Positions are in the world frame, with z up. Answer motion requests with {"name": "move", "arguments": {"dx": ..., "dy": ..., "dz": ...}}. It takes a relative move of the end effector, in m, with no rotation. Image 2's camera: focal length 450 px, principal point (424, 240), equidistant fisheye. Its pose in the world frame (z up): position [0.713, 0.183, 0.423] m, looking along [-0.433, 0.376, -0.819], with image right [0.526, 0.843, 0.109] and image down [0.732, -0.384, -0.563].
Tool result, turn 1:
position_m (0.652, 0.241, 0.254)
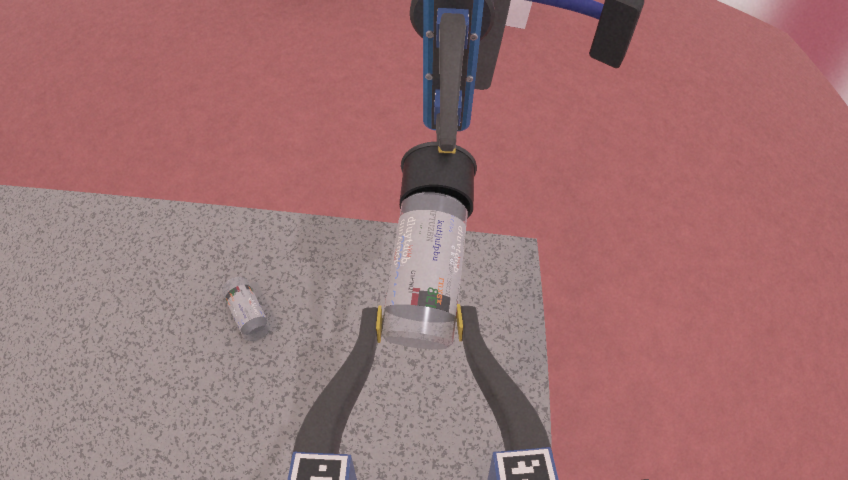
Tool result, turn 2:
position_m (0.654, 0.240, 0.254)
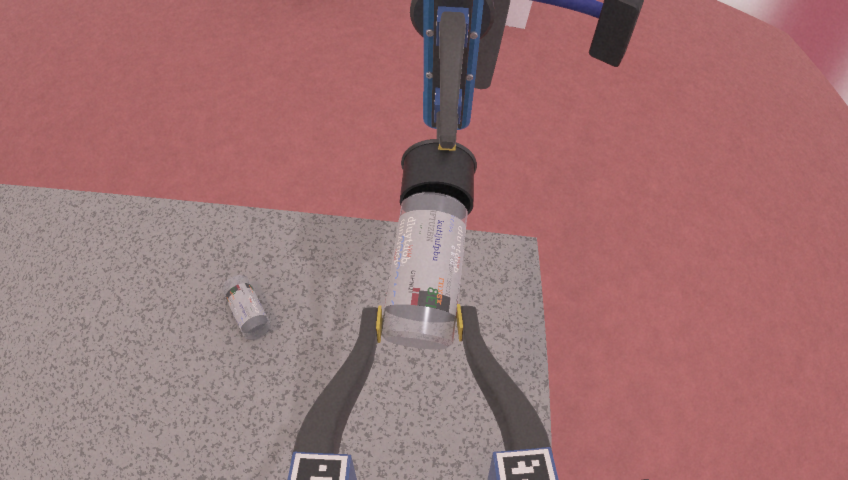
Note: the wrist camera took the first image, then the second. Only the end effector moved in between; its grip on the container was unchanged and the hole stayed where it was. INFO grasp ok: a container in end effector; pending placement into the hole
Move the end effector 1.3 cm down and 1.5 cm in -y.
{"name": "move", "arguments": {"dx": 0.000, "dy": -0.015, "dz": -0.013}}
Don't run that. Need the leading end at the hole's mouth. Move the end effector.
{"name": "move", "arguments": {"dx": -0.003, "dy": 0.003, "dz": -0.003}}
